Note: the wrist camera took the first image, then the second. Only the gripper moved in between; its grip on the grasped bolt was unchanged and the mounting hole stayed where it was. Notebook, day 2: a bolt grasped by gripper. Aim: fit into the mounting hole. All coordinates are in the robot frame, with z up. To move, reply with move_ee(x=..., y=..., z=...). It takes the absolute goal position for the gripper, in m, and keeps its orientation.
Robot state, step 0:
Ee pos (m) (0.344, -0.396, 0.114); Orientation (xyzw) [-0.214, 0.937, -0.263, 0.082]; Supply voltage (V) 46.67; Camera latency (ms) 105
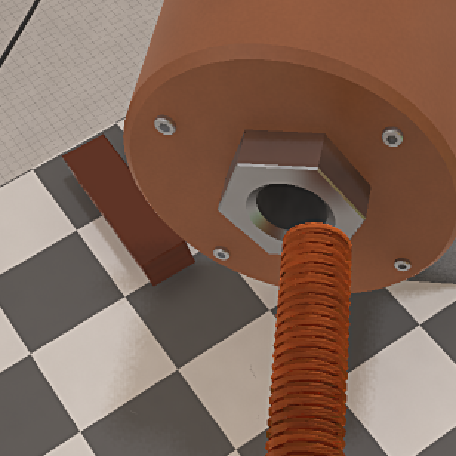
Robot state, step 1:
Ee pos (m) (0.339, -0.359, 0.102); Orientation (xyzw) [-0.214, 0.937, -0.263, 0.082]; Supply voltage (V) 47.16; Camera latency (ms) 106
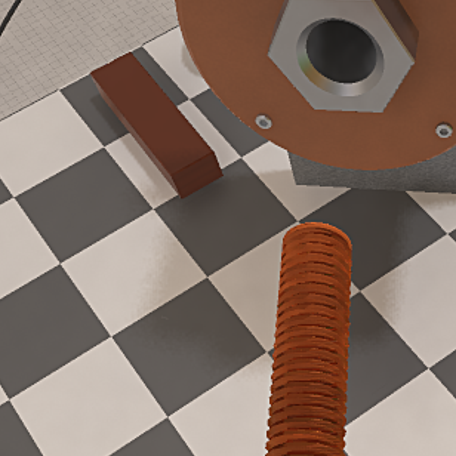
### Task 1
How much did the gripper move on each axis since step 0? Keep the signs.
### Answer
(-0.005, 0.037, -0.012)
